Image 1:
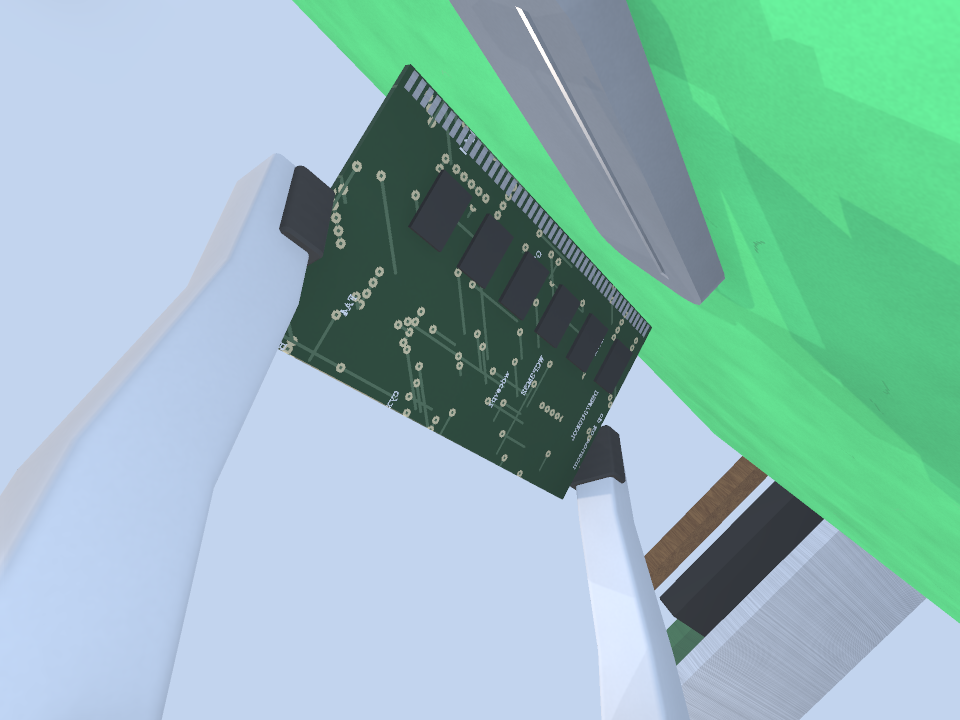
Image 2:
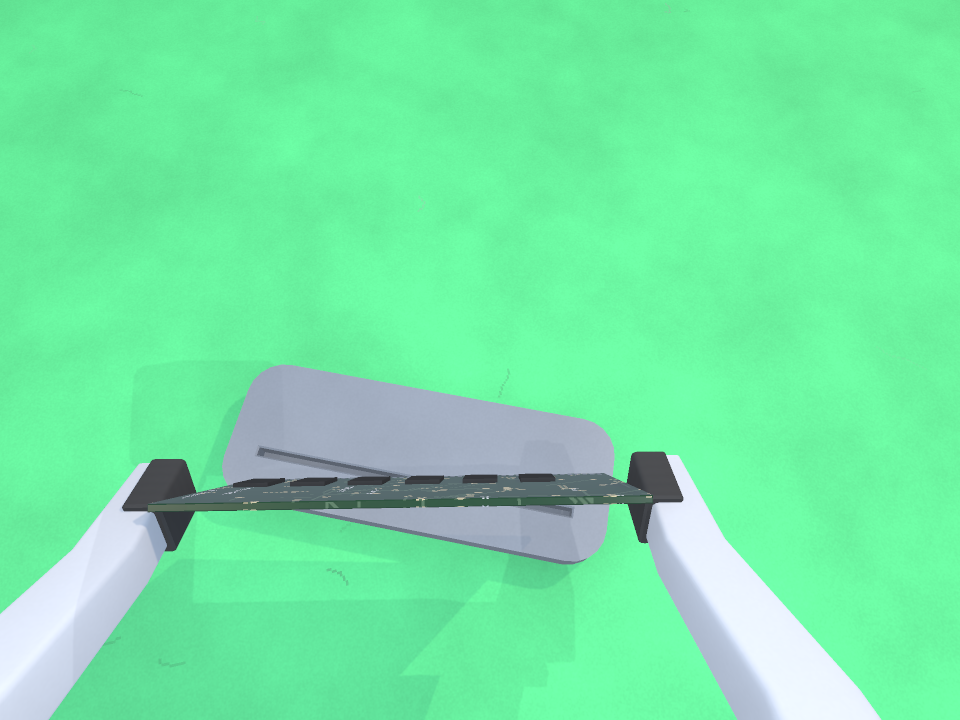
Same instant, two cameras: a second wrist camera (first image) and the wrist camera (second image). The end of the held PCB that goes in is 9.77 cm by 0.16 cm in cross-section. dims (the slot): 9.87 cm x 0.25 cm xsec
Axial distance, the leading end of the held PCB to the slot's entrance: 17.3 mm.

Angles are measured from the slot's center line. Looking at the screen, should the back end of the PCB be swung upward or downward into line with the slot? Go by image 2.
upward

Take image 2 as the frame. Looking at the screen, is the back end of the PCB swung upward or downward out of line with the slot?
downward

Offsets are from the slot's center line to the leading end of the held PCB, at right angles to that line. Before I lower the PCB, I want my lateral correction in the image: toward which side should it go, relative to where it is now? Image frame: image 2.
The left.

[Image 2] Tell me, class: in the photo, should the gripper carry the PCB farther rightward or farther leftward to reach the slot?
It should carry it farther leftward.

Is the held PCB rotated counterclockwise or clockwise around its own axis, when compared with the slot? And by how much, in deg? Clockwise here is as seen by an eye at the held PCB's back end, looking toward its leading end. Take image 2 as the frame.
12 degrees counterclockwise

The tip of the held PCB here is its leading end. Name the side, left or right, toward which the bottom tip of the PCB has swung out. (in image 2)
right

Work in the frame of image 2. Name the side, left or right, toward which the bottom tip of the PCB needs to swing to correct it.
left

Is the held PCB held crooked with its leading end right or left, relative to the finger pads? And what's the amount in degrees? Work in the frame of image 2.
2 degrees right

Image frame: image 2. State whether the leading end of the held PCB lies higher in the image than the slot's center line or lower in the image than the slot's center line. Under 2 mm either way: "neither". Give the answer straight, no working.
Lower

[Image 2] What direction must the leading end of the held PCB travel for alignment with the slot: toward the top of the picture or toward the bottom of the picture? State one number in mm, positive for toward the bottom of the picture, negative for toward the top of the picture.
-3.3

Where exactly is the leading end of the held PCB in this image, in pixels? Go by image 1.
(557, 225)

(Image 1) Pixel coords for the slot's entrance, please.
(613, 180)

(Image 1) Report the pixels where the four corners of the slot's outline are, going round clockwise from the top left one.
(522, 17), (531, 21), (666, 275), (659, 271)

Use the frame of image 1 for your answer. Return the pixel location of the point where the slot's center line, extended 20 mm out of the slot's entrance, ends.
(554, 244)

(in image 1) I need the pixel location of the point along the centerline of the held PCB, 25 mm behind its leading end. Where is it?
(504, 321)

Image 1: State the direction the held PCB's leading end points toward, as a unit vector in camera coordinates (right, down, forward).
[0.48, -0.87, 0.12]

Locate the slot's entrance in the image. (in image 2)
(412, 481)

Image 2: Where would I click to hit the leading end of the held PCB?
(427, 479)

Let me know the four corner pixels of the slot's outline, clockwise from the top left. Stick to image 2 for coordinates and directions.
(264, 447), (567, 507), (566, 515), (261, 455)

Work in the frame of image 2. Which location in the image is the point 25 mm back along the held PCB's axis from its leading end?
(416, 488)

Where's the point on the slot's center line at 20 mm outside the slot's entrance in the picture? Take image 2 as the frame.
(405, 465)

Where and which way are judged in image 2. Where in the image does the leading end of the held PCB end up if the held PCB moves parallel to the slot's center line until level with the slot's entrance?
(431, 491)

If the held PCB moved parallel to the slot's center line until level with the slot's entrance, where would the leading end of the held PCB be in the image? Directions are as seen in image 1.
(610, 167)

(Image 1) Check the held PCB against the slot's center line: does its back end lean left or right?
Right

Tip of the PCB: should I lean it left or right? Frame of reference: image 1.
Right.

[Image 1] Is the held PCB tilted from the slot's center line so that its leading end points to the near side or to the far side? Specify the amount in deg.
12 degrees to the far side

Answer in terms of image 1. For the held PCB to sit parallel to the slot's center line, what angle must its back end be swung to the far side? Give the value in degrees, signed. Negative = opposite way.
12

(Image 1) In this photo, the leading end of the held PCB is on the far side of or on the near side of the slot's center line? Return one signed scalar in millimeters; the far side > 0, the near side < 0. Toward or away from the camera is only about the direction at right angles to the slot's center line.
-6.5
